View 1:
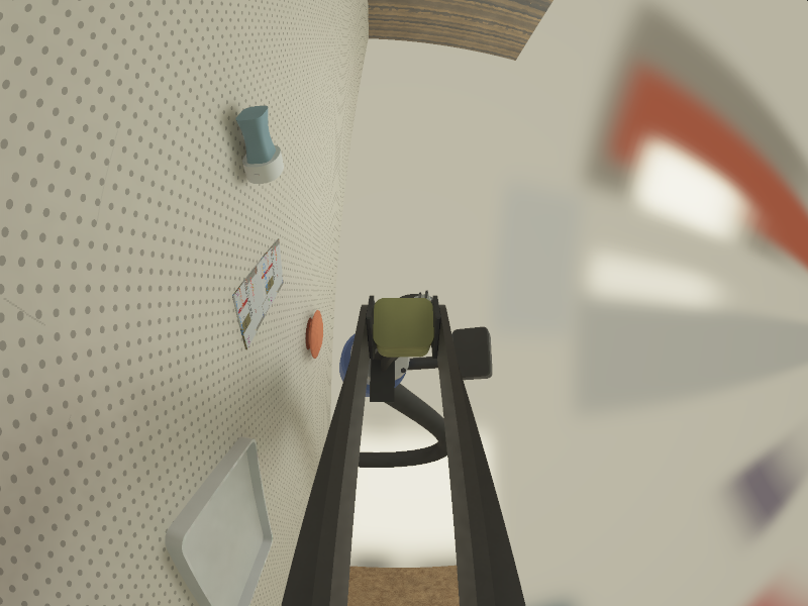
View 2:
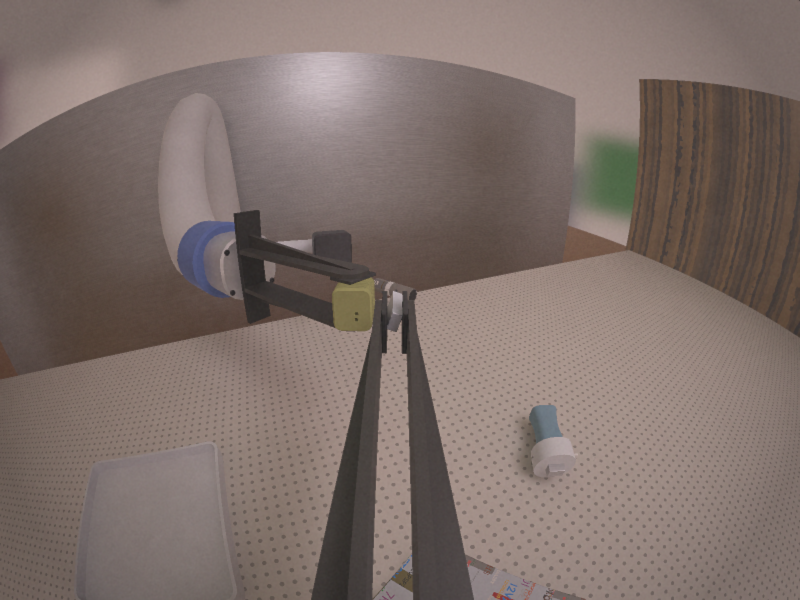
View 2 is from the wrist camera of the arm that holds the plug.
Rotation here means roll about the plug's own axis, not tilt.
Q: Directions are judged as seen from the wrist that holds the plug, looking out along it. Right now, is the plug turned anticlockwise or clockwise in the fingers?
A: Clockwise

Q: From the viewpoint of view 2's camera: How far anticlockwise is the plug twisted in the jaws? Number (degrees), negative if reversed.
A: -19
